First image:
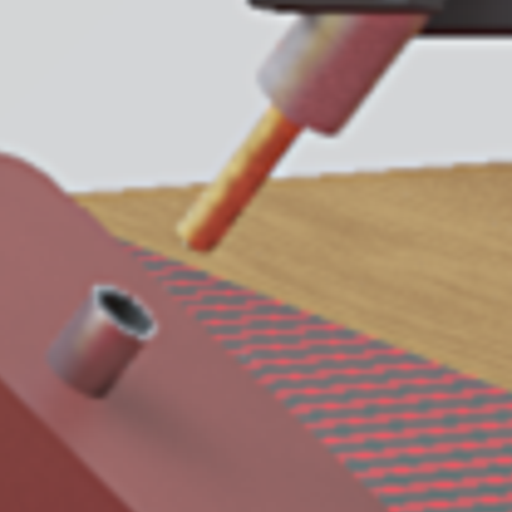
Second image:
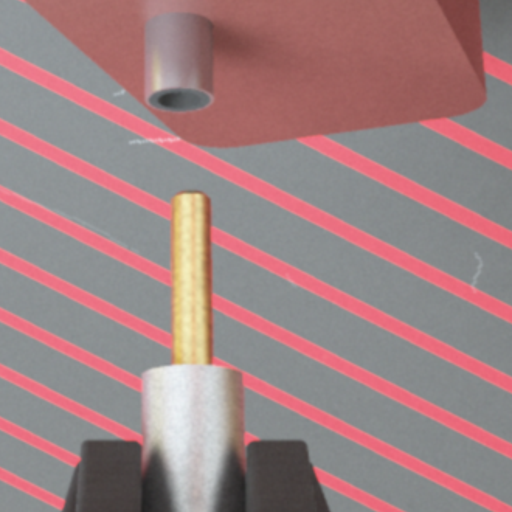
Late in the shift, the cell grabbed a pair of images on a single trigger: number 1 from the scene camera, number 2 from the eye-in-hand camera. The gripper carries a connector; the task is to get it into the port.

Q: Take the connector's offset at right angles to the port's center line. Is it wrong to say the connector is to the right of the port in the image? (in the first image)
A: No
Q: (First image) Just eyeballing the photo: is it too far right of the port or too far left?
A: It's too far right.
